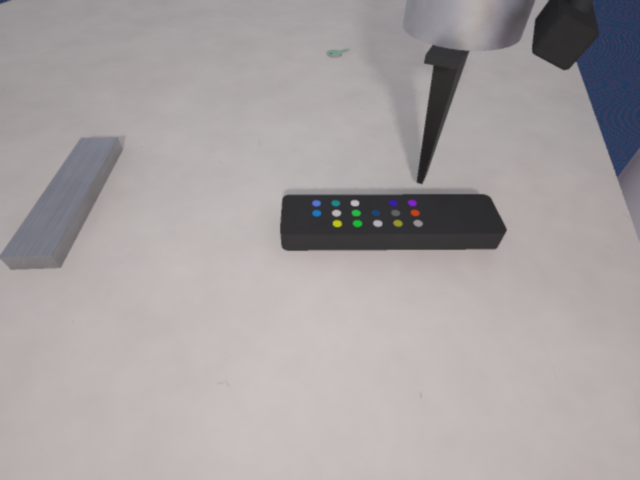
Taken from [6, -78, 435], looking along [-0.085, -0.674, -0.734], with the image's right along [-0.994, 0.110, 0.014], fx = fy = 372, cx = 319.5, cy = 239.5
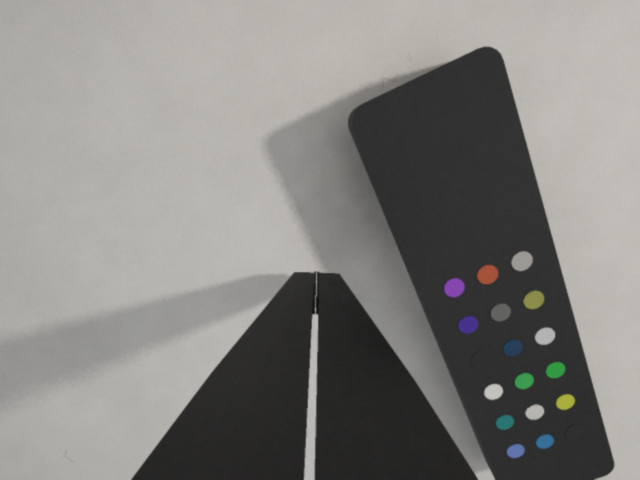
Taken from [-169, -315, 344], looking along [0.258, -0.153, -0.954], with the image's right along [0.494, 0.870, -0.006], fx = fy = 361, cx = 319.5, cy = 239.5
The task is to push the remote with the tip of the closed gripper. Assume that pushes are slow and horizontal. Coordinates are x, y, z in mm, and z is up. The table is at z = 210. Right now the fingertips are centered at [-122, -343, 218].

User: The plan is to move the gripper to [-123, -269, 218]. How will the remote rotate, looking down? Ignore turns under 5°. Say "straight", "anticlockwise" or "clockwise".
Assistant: clockwise

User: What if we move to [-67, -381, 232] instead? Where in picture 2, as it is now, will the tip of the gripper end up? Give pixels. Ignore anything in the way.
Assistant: [302, 446]
